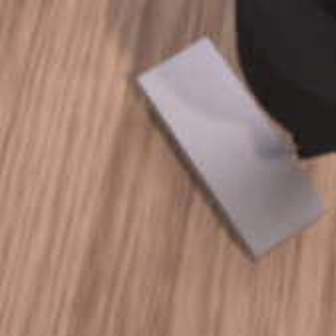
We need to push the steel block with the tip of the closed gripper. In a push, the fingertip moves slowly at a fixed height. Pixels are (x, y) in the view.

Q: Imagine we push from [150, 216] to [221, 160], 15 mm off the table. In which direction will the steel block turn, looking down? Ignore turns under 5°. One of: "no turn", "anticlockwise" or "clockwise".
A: no turn
